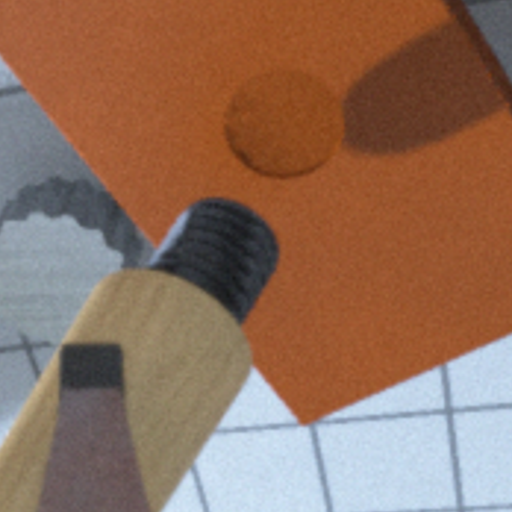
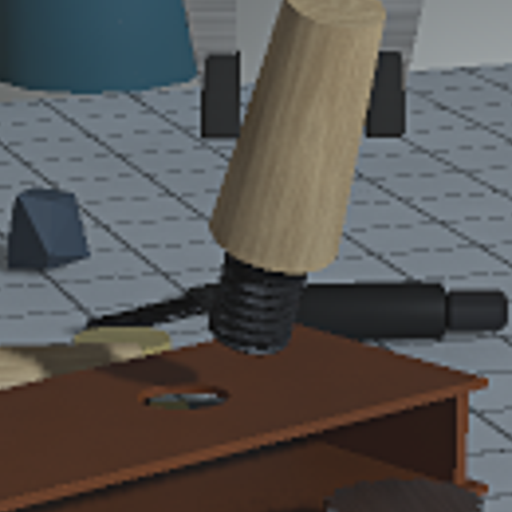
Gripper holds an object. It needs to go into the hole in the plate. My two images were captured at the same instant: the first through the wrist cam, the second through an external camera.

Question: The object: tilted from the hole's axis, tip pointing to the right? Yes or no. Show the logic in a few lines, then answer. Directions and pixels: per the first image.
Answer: Tip at [231, 237]
30 mm back along its center line: [139, 384]
If it were straight, that would be at [209, 362]
The difference has a component of 68.6 px to the left
At about 7.95 px/mm, that's 68.6 / 7.95 = 8.6 mm
Its back end leans asin(8.6 / 30) = 17° that way, so its tip points to the right
Final answer: Yes
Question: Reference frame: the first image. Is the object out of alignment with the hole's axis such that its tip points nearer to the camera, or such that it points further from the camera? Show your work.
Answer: Tip at [231, 237]
30 mm back along its center line: [139, 384]
If it were straight, that would be at [209, 362]
The difference has a component of 42.2 px further from the camera
At about 6.24 px/mm, that's 42.2 / 6.24 = 6.8 mm
Its back end leans asin(6.8 / 30) = 13° that way, so its tip points nearer to the camera
Final answer: Nearer
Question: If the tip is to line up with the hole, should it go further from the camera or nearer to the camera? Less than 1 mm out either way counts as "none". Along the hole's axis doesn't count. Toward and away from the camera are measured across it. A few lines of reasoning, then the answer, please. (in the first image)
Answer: The first image: tip at [231, 237], hole at [283, 125]
The second image: tip at [247, 333], hole at [183, 396]
Let g be the gap along the axis, d the offset away from the first image's camera, and s the offset to the right in the first image
s ≈ -5.2 mm
In the first image it looks 16.5 mm out along the axis: 0.42 g + 0.91 d + 0.04 s = 16.5
In the second image it looks 11.5 mm out along the axis: 0.96 g - 0.01 d + 0.28 s = 11.5
Solving: g = 13.6 mm, d = 12.1 mm
Final answer: Nearer
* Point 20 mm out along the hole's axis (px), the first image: [276, 189]
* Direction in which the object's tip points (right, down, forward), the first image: [0.45, -0.68, 0.58]
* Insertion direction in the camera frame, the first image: [0.17, -0.58, 0.80]
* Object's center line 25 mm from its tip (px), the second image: [278, 218]
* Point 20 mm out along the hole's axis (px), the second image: [182, 293]
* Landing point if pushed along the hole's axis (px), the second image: [248, 403]
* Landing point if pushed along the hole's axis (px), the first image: [238, 193]
